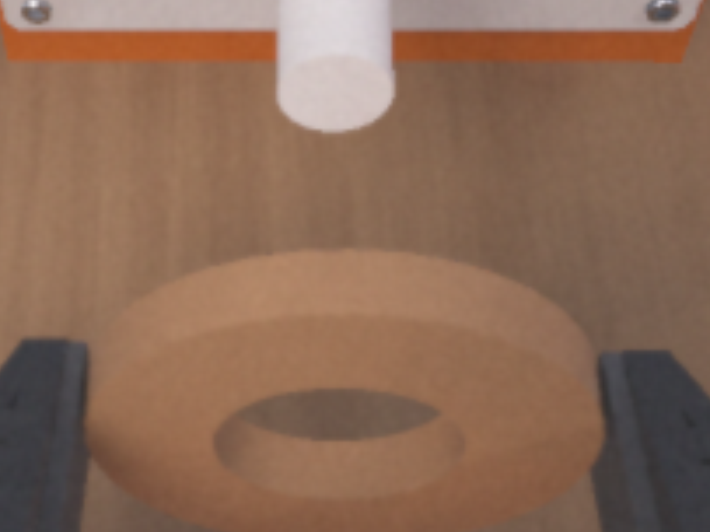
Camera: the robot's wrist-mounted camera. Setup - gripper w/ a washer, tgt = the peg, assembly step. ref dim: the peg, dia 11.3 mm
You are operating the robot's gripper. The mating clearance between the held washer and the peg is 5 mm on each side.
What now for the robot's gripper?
It's lined up and straight, so push it straight on.
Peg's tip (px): (335, 94)
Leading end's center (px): (336, 386)
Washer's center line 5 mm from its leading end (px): (337, 438)
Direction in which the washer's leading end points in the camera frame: [0.06, -0.84, 0.53]
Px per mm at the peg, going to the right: 10.3
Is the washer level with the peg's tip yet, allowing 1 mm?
No
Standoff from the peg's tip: 31.1 mm
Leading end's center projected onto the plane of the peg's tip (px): (333, 113)
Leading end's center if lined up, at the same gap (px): (338, 370)
